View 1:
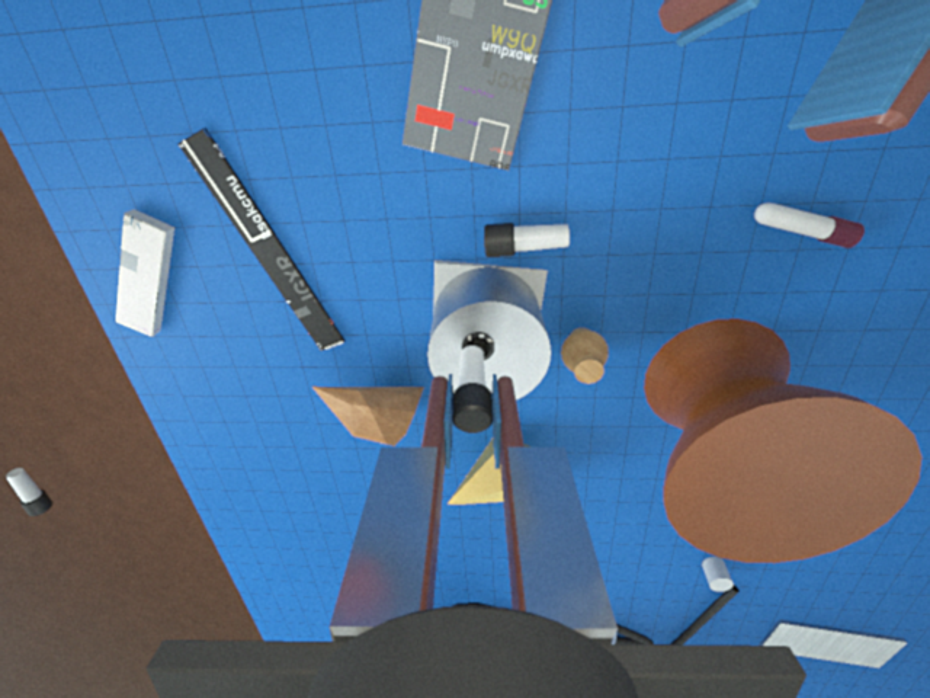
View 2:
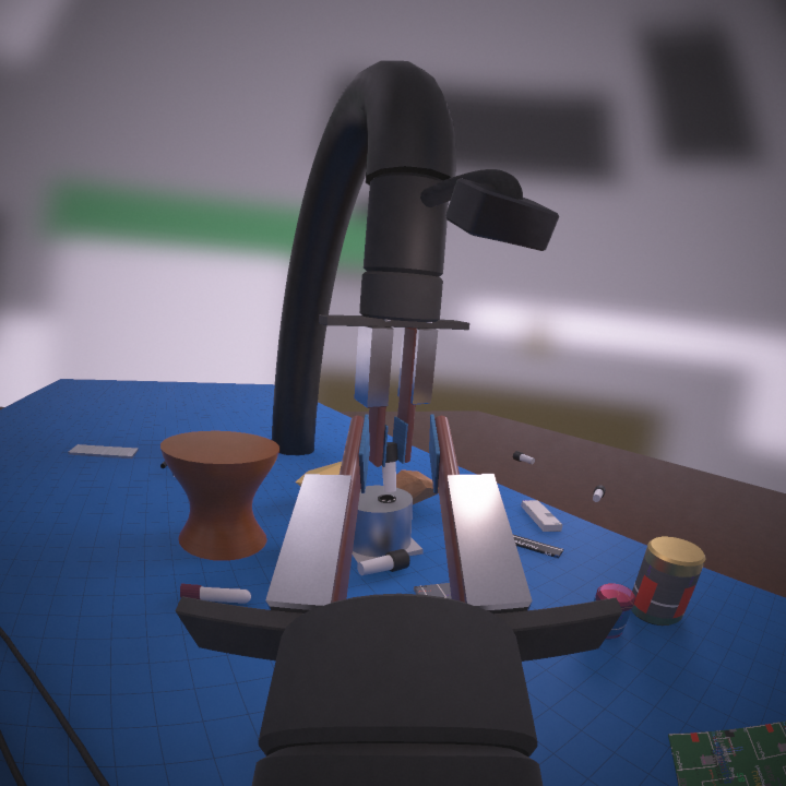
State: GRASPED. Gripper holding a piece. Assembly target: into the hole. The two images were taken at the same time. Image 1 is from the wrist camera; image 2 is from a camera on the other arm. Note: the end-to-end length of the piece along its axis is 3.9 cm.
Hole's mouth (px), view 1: (478,347)
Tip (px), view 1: (472,354)
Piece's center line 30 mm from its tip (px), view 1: (472,404)
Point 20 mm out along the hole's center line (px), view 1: (478,372)
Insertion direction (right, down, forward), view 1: [0.01, -0.52, 0.85]
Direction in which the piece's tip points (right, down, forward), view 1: [0.00, -0.64, 0.77]
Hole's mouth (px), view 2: (386,498)
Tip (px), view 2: (390,490)
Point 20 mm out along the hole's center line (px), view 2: (387,475)
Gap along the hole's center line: 6.1 mm
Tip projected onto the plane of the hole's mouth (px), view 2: (390,497)
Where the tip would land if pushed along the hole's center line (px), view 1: (472,347)
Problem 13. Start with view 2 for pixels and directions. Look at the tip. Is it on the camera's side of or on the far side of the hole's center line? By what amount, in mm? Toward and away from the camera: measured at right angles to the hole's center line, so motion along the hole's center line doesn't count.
Far side, 1.2 mm
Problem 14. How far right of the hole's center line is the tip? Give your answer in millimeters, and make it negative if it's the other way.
2.5
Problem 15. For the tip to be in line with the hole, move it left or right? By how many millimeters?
Left, 2.5 mm
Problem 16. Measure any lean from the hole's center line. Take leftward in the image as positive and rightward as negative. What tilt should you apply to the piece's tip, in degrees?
4°
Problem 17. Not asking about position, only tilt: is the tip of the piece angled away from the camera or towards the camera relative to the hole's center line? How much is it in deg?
Towards, 7°
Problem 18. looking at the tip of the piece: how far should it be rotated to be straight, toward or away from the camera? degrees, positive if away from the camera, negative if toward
+7°
